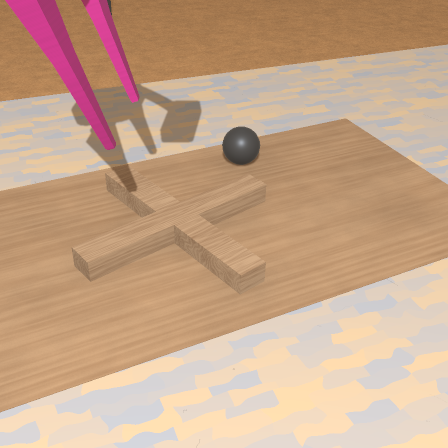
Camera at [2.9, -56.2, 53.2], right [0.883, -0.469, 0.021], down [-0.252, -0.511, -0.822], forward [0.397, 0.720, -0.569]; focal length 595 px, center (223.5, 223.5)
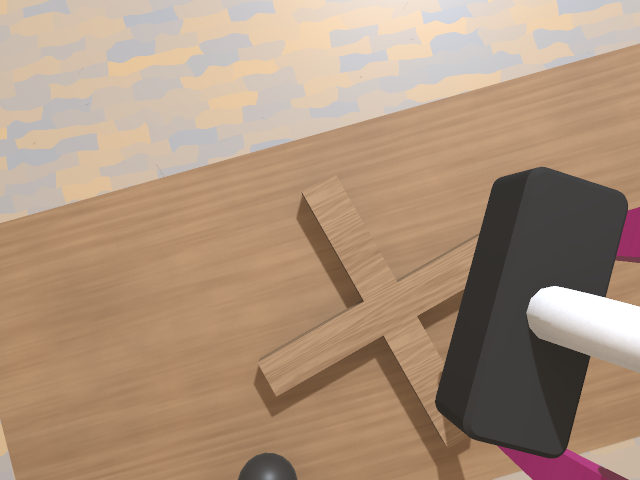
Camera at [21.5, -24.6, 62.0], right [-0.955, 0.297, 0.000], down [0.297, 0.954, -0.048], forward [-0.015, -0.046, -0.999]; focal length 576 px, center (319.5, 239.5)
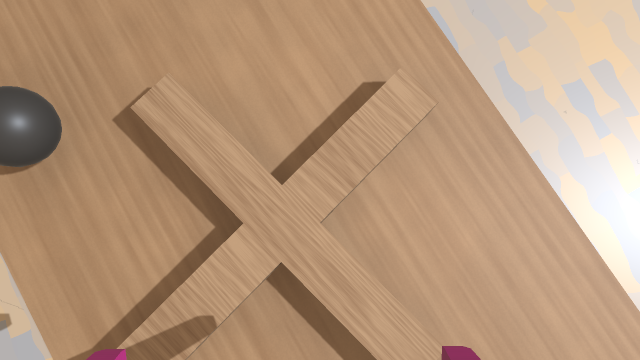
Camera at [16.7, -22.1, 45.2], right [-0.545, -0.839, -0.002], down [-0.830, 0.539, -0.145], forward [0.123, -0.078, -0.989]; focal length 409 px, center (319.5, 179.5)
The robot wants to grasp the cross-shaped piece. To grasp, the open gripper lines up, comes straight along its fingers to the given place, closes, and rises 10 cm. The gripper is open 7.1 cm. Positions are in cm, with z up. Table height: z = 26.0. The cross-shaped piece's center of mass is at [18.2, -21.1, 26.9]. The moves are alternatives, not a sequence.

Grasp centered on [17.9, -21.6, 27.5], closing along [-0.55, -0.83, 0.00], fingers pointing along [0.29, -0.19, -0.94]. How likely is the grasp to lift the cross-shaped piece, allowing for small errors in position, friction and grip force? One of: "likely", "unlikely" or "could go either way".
could go either way

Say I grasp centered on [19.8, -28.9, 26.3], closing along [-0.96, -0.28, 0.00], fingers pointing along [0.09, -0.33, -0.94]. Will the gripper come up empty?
No

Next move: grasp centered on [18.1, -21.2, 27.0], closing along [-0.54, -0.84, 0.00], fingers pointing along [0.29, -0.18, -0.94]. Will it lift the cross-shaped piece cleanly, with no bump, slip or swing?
Yes.

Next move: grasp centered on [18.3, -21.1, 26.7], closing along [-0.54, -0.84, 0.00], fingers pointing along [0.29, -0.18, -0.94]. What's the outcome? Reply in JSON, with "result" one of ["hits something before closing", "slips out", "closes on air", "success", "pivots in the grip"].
{"result": "success"}

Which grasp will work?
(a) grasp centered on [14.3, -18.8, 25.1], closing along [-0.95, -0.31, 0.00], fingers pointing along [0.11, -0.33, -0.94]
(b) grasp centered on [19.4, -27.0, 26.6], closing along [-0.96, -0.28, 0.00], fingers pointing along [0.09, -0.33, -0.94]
(b)

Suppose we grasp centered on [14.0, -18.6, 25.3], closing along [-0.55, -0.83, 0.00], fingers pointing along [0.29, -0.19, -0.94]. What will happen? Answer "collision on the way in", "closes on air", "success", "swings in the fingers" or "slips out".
collision on the way in

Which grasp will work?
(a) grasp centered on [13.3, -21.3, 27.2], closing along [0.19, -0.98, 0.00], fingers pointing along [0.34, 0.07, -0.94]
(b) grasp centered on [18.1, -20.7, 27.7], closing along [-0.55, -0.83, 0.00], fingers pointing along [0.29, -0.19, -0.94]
(a)

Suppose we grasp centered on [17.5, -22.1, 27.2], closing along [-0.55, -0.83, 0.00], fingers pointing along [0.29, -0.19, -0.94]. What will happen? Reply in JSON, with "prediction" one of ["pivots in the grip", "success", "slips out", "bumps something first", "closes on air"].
{"prediction": "success"}
